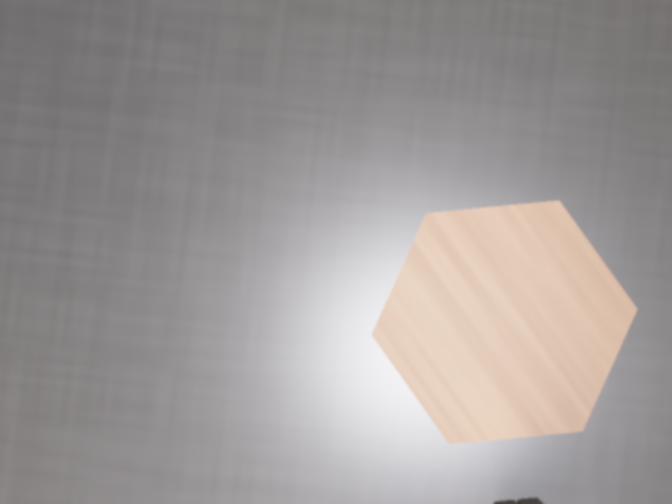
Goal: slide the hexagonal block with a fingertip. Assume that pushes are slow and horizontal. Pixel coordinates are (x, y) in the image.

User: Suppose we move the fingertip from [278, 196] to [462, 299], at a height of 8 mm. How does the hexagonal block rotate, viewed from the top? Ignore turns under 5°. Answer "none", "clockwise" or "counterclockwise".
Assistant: none
